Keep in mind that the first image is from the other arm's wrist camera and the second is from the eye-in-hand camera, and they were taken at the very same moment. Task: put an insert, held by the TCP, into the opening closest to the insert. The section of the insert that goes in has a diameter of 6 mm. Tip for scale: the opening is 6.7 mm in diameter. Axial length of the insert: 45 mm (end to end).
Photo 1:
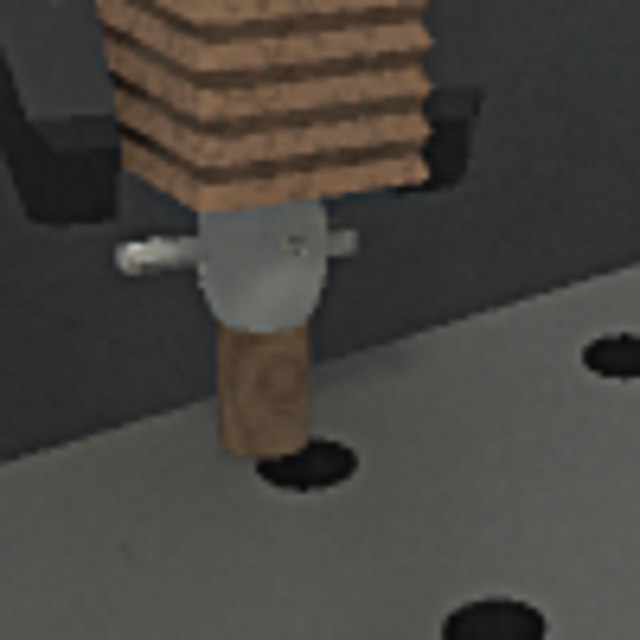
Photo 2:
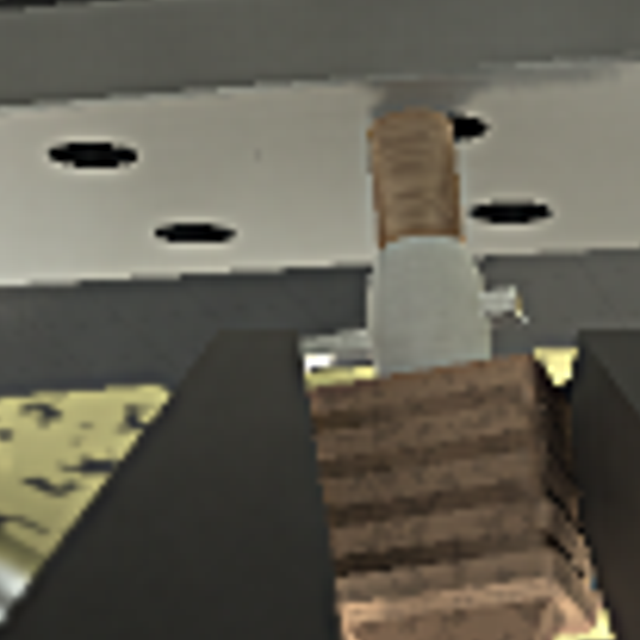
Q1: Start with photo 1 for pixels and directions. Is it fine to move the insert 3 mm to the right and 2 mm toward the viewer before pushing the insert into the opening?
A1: No. Tilt the insert's rear end 3° to the left and 9° toward the viewer, pivoting on its tip. Then make that move, and push it straight in.
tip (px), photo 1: (264,441)
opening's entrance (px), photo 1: (307,464)
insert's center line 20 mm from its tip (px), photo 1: (262,172)
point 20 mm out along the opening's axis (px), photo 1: (293,214)
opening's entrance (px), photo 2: (440,128)
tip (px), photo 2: (410,126)
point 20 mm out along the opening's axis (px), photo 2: (443,407)
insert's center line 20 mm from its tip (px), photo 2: (435,398)
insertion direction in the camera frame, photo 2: [0.02, -0.95, 0.31]
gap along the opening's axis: 1 mm
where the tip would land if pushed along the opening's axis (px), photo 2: (410,117)
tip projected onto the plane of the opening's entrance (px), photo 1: (264,450)
